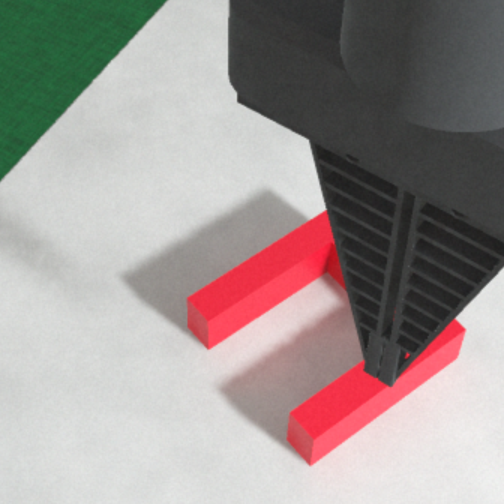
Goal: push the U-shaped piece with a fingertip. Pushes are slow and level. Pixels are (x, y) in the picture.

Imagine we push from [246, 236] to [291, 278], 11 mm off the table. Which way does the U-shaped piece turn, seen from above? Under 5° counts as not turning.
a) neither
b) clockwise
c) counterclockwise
a
